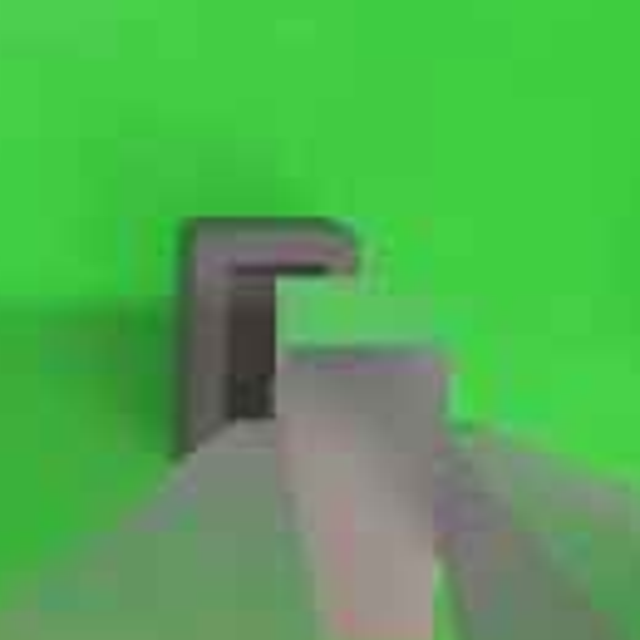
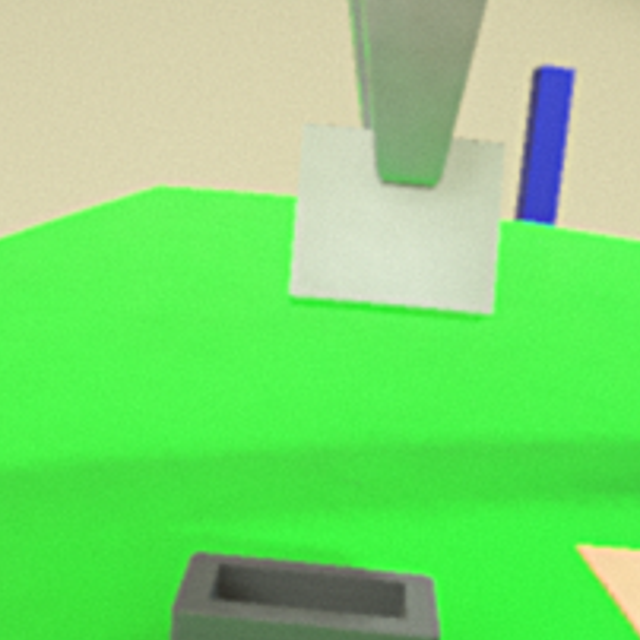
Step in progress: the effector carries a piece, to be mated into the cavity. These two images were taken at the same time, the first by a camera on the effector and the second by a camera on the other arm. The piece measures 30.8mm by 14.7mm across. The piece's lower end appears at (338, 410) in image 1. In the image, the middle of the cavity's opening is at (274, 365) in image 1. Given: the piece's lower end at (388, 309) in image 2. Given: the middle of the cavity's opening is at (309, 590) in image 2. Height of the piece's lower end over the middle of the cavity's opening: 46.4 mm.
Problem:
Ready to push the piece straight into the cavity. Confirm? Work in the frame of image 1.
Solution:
No. Swing the piece's rear end 15 deg to the right, pivoting on its leading end. Shift the piece 6.6 mm to the right and 8.0 mm toward the bottom of the picture. Then push it straight in.
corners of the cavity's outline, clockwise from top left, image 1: (228, 265), (327, 263), (317, 458), (222, 465)
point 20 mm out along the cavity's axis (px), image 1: (316, 404)
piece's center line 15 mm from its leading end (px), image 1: (350, 458)
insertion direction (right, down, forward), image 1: [-0.23, -0.21, 0.95]
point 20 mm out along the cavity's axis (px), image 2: (321, 474)
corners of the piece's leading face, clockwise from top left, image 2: (289, 295), (492, 314), (478, 322), (290, 305)
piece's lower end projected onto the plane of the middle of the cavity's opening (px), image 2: (357, 580)
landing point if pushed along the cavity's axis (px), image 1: (234, 317)
